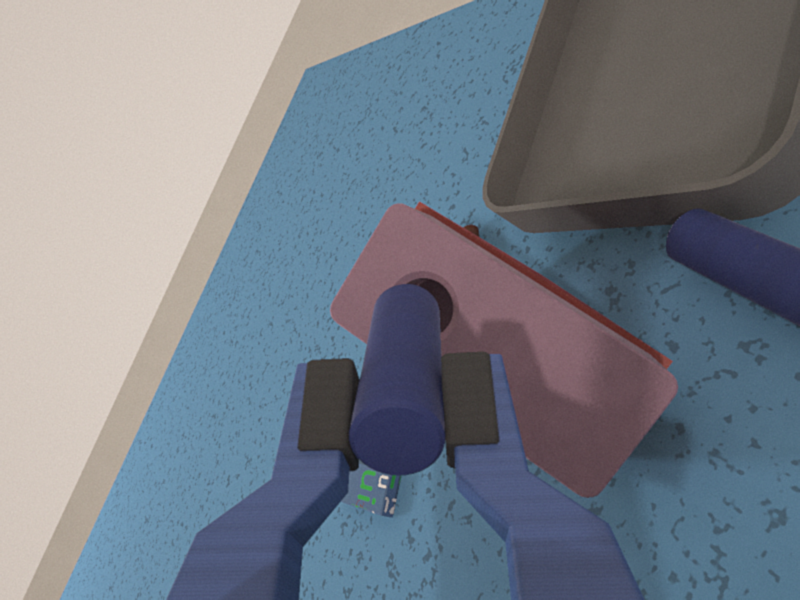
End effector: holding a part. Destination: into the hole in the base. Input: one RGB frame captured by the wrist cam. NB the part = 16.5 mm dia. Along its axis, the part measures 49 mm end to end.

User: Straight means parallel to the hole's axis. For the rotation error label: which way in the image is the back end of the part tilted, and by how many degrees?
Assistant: Right, 12.3°
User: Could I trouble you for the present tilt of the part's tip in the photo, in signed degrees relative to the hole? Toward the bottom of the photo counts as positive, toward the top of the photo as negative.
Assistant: -22.5°
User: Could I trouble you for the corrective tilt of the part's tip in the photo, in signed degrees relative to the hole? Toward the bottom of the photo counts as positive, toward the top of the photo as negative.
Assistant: +22.5°
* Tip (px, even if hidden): (406, 312)
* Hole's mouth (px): (421, 308)
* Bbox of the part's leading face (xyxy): [377, 286, 435, 337]
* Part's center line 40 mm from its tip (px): (399, 410)
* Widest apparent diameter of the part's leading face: 58 px
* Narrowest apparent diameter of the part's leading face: 52 px
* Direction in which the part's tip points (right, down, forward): [0.04, -0.43, 0.90]
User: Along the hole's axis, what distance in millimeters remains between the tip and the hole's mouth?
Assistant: Hard to tell from nearly end-on: probably 1 to 17 mm. A side view would settle it.
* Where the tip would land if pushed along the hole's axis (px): (419, 309)
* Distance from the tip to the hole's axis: 0.8 mm
